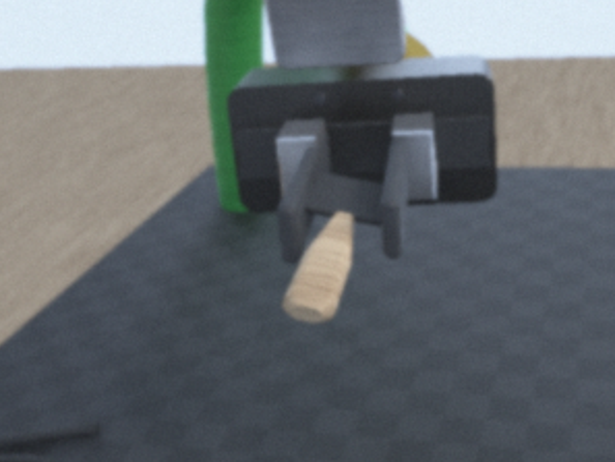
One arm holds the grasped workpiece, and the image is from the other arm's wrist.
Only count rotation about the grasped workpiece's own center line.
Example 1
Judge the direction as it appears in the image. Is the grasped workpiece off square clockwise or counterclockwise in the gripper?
clockwise
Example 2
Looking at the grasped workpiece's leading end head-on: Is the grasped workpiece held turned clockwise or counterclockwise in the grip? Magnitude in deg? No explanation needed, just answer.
clockwise, 13.4°
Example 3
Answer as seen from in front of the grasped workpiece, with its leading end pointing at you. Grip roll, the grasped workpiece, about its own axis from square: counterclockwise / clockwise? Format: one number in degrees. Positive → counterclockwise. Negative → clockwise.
-13.4
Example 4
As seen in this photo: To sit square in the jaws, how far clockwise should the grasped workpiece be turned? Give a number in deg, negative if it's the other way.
-13.4
